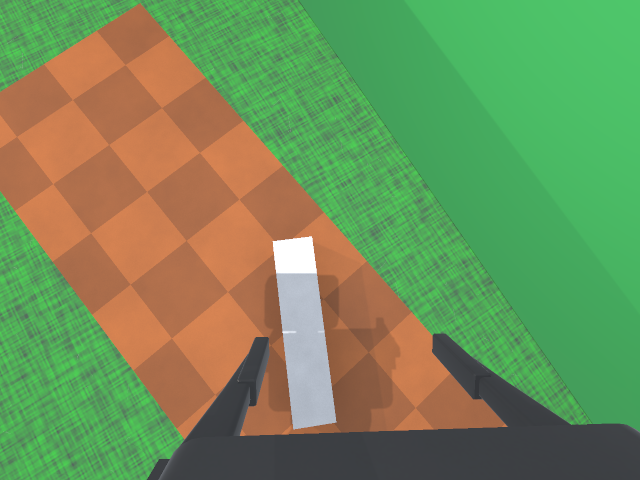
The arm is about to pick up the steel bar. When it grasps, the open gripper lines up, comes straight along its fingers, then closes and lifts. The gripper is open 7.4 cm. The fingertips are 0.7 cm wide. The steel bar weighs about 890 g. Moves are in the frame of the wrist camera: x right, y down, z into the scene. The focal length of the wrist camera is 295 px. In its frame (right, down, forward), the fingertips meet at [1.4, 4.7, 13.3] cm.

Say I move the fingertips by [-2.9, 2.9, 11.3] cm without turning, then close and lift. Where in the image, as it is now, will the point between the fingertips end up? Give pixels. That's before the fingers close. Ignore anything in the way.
[302, 331]

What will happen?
It's held firmly, and lifts cleanly.

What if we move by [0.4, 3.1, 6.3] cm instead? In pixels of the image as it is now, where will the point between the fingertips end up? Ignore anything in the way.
[347, 357]

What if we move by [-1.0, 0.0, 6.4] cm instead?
[326, 310]

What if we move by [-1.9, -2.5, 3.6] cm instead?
[312, 279]

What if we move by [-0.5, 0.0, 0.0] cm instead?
[339, 344]

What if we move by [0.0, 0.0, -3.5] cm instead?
[363, 382]

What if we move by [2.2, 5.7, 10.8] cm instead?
[364, 368]

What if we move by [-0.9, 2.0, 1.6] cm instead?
[330, 372]

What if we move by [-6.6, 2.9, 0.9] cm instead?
[212, 399]
